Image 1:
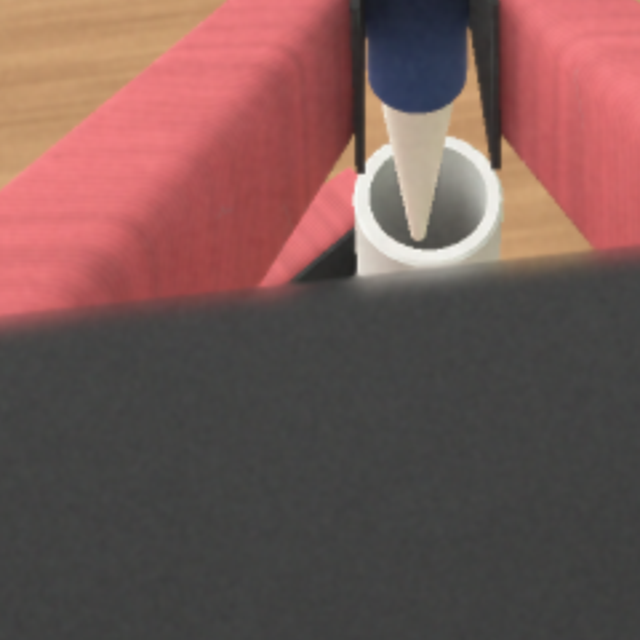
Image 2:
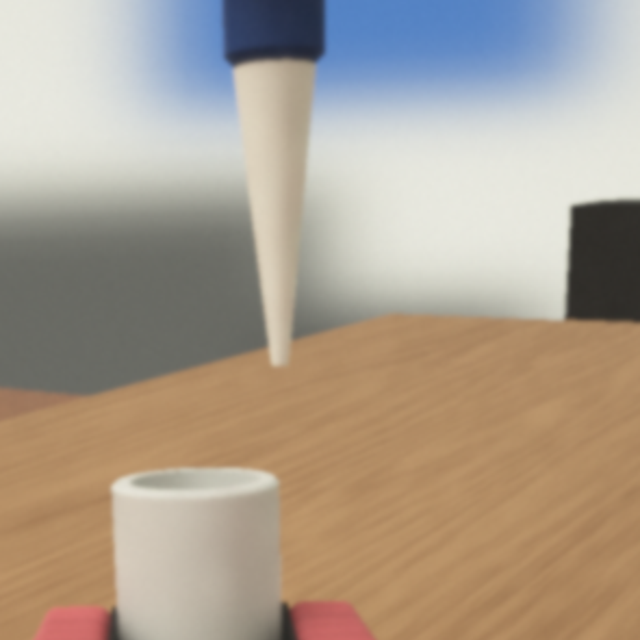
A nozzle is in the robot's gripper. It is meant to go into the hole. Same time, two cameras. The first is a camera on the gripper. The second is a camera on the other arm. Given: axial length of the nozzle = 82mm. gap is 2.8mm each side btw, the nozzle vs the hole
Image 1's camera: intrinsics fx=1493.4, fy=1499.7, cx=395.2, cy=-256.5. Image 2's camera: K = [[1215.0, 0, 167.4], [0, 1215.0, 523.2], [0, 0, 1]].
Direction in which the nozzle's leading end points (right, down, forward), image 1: [0.01, 0.75, 0.66]
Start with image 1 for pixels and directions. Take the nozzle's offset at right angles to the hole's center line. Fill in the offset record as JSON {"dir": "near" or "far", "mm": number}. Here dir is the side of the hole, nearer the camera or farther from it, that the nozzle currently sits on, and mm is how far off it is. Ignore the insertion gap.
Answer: {"dir": "near", "mm": 10.9}
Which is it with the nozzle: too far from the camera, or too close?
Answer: Too close to the camera, 10.9 mm.
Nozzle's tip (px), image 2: [280, 365]
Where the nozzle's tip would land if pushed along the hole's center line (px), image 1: [418, 292]
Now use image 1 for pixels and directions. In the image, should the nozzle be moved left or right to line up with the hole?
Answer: Right
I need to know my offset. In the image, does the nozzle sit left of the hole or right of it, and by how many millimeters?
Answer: Left of it, 1.0 mm
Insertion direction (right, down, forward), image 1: [0.01, 0.75, 0.66]
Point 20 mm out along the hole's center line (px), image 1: [428, 81]
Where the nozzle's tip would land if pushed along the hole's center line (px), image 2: [282, 490]
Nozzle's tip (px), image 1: [418, 233]
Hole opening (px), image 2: [195, 479]
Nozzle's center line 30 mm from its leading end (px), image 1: [417, 37]
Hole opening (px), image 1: [428, 195]
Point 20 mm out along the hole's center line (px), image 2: [188, 264]
